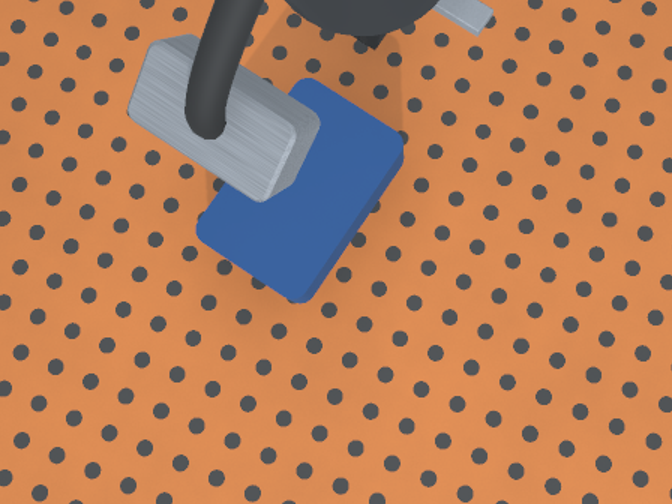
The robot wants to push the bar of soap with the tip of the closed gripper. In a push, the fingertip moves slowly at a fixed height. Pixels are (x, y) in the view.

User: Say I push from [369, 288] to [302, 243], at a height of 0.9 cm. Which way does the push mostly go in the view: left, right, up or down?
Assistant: left

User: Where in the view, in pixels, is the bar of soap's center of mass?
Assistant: [304, 192]

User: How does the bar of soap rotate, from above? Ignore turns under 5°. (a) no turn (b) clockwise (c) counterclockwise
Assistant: b
